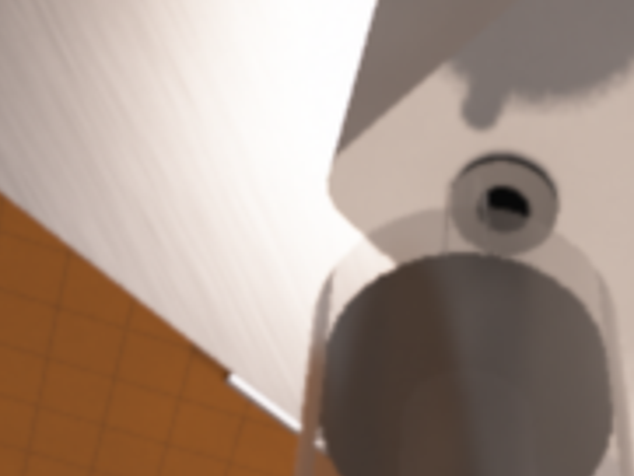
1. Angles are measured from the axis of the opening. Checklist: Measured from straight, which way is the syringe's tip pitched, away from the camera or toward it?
The tip is pitched 2° away from the camera.
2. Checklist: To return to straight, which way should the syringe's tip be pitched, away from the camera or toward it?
The tip should be pitched 2° toward the camera.
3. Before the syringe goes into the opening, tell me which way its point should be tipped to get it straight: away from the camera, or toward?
Toward
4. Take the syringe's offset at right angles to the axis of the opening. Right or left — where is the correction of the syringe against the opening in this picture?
Right
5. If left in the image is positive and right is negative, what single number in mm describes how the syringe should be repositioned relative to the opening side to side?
-4 mm
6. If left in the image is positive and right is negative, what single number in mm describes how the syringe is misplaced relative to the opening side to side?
+4 mm
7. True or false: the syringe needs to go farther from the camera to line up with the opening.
True
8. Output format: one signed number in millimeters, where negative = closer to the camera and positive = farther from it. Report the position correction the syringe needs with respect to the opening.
5
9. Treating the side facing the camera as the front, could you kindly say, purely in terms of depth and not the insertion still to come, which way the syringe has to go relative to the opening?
Toward the back
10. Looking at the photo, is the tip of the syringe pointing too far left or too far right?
It's pointing too far left.
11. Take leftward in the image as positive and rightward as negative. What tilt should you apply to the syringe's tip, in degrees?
-5°
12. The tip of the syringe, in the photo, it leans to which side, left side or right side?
left
